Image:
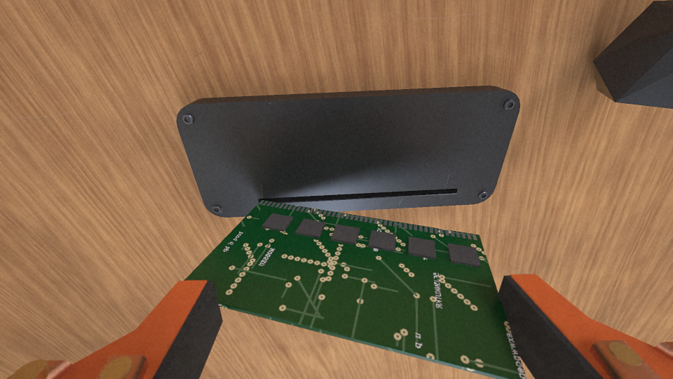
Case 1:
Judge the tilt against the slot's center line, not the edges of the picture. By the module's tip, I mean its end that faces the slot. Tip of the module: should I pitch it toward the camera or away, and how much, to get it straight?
Toward, 5°
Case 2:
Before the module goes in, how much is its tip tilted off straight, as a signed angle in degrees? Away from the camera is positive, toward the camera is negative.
+5°
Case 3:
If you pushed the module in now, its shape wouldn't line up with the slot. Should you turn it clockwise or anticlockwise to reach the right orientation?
Turn it anticlockwise.
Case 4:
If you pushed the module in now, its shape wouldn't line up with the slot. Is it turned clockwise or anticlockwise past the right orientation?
It's turned clockwise past it.
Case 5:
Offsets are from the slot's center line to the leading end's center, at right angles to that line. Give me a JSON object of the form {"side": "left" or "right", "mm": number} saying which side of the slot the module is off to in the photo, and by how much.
{"side": "left", "mm": 1}
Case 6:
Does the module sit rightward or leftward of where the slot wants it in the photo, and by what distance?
Leftward, 1 mm
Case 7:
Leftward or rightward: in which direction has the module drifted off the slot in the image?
Leftward
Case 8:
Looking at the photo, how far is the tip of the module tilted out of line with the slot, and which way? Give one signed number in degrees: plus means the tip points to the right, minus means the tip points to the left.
16°
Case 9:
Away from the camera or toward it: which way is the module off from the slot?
away
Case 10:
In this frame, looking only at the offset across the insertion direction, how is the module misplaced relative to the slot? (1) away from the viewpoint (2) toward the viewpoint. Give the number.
1
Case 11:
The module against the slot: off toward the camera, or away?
away
